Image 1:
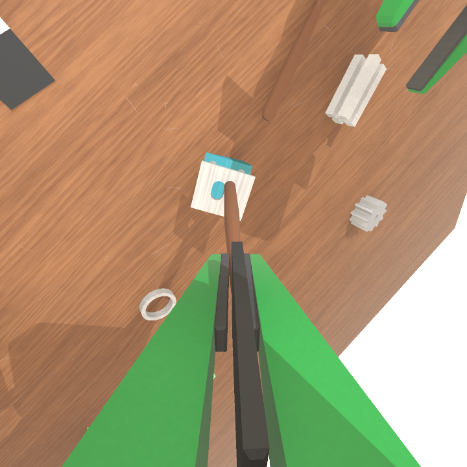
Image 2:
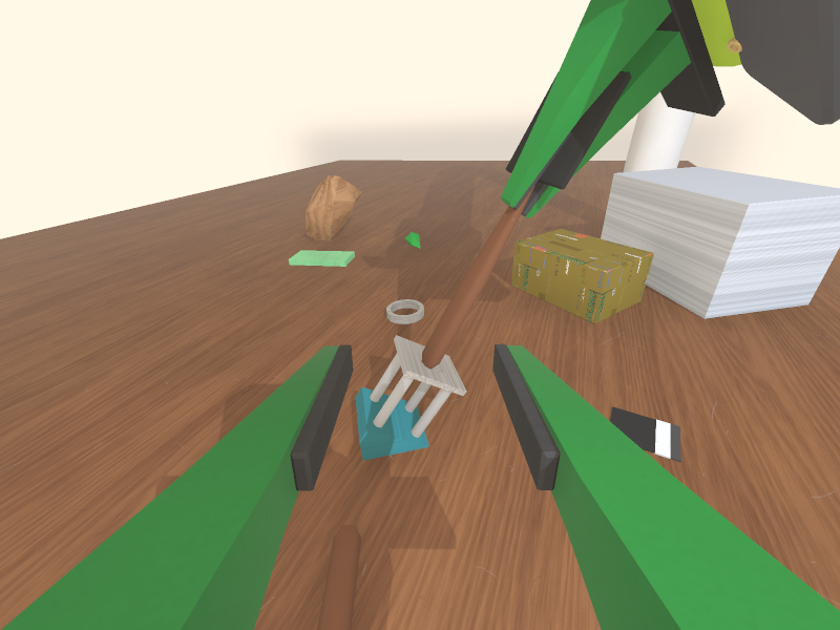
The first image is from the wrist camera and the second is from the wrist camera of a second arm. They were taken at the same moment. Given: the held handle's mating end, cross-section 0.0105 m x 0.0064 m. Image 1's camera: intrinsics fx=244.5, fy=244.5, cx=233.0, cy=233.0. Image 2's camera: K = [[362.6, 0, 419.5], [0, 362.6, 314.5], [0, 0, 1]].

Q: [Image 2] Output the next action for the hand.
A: Swing the held handle's back end 4° to the right, pivoting on its leading end. Twist it 17° clockwise, as seen from its back end. Move the held handle 3 mm to the right and 6 mm further from the camera. Then slide it straight in.

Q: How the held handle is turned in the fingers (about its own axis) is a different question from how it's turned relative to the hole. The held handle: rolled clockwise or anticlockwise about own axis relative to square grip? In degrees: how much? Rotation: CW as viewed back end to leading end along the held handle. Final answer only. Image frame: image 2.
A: 0°

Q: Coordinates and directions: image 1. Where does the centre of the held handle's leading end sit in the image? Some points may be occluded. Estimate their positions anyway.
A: (229, 187)

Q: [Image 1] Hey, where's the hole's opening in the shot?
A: (217, 190)

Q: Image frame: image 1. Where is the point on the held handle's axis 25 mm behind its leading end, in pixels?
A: (230, 203)

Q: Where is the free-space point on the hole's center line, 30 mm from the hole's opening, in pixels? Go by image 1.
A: (215, 206)

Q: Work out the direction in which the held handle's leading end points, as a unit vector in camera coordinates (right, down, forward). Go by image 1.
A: [-0.03, -0.47, 0.88]

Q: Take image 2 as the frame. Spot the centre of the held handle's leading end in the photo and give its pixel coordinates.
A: (426, 364)

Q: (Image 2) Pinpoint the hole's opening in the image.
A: (435, 364)

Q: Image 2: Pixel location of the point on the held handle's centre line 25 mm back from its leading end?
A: (453, 318)

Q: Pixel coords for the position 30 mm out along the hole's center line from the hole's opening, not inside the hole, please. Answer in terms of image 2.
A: (470, 313)

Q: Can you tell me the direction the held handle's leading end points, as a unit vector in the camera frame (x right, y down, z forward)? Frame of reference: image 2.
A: [-0.45, 0.85, 0.28]

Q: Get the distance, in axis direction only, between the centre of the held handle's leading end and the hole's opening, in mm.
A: 0

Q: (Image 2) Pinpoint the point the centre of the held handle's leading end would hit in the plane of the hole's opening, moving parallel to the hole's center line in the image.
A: (426, 365)

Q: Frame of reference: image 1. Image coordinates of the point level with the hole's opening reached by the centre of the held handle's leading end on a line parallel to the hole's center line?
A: (229, 187)

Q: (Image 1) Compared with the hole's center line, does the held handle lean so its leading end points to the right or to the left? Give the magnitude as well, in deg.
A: 1° left

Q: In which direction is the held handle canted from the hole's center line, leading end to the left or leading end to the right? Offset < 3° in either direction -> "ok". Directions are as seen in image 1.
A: ok
